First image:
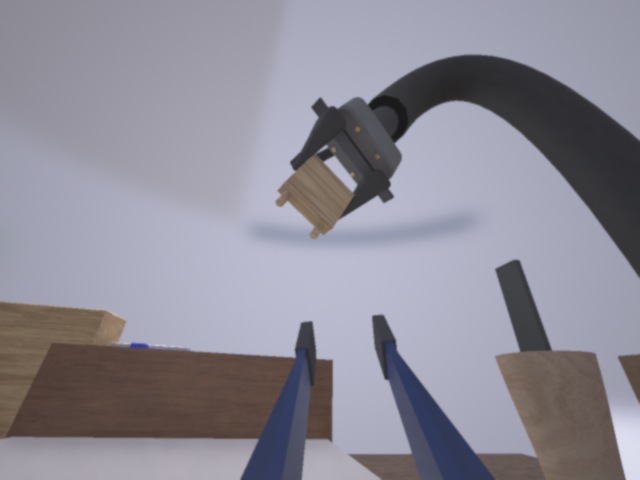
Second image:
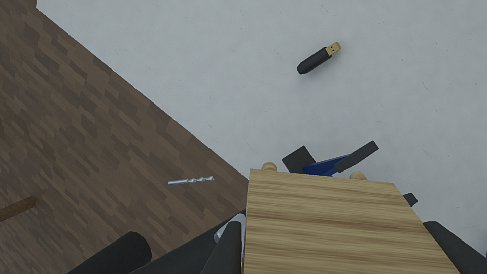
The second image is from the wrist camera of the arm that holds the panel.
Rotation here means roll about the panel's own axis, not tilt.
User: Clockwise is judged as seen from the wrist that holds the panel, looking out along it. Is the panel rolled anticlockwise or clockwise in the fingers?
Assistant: Clockwise

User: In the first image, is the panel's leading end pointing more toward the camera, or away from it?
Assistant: Toward

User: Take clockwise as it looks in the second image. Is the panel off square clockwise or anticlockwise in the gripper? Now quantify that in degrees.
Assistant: 5.4° clockwise

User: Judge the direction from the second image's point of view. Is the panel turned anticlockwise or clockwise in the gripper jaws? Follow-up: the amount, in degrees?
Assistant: 5.4° clockwise
